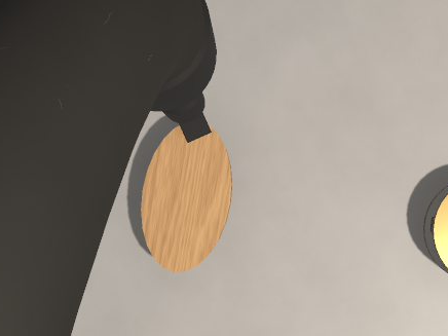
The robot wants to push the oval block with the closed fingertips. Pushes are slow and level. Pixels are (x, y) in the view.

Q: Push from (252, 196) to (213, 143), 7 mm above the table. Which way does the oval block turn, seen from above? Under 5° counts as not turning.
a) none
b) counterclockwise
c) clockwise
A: b
